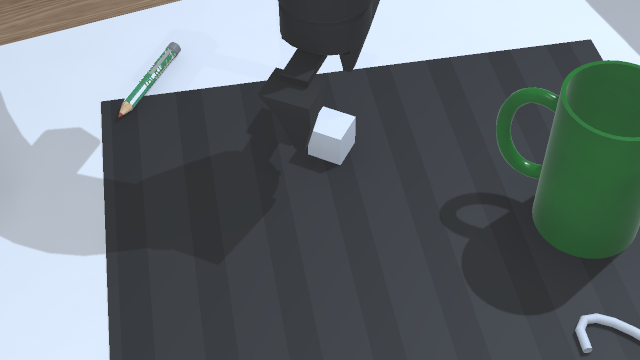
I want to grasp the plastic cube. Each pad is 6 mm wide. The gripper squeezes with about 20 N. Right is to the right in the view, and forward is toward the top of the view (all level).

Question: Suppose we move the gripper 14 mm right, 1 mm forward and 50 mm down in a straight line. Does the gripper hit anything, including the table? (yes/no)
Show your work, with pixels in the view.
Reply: Path of the gripper's tip: (326, 106) to (345, 154)
Height above the table: 40 mm to -10 mm
After 43 mm, a finger hits the table at (317, 183).
Answer: yes
